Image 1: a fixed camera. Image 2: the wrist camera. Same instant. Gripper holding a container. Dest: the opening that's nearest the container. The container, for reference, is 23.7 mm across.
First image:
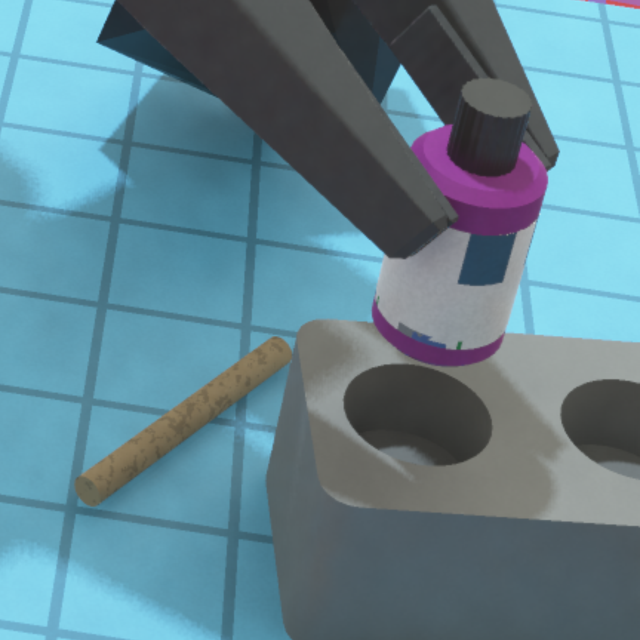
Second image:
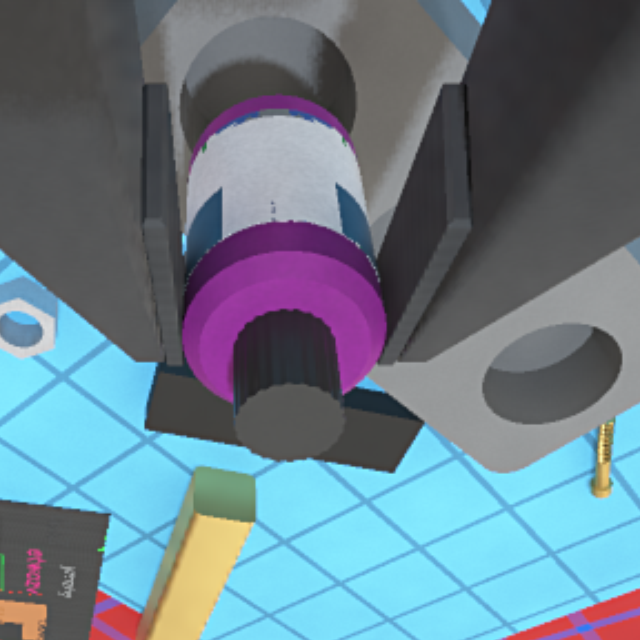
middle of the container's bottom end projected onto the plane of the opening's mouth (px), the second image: (268, 105)
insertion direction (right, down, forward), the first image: [-0.12, 0.82, 0.56]
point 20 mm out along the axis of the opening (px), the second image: (272, 181)
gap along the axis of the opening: 19.2 mm
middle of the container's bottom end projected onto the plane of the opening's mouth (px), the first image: (413, 410)
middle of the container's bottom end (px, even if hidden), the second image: (272, 172)
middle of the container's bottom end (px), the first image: (435, 330)
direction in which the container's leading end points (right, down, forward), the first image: [-0.12, 0.82, 0.56]
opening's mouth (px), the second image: (267, 111)
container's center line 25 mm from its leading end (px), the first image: (464, 218)
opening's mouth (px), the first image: (417, 413)
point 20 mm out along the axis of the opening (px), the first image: (440, 329)
